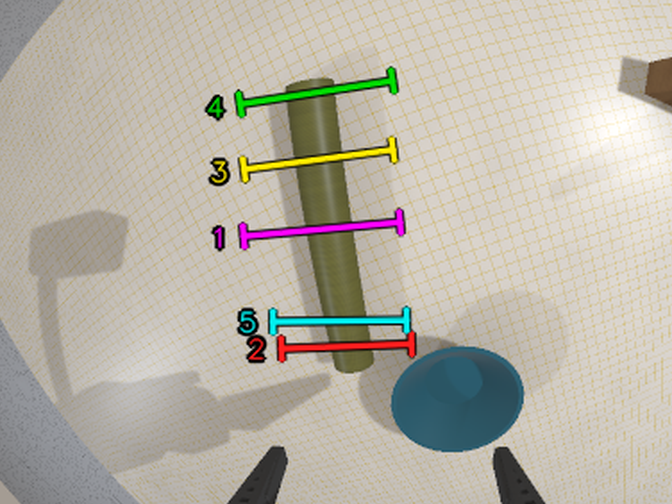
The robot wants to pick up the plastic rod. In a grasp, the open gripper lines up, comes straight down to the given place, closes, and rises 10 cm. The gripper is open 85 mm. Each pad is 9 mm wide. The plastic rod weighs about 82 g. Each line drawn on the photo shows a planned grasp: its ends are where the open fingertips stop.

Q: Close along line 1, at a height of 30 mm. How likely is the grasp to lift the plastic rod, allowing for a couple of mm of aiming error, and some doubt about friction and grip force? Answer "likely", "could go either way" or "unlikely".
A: unlikely
